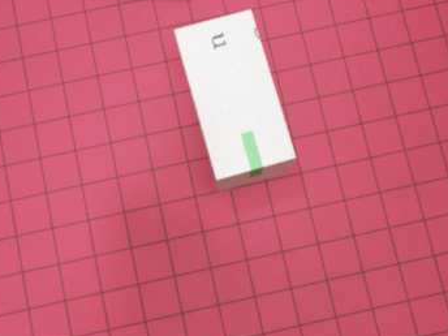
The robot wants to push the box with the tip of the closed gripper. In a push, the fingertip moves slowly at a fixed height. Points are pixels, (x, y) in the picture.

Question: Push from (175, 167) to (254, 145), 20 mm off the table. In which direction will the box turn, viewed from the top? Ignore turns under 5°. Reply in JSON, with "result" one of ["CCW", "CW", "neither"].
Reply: {"result": "CCW"}
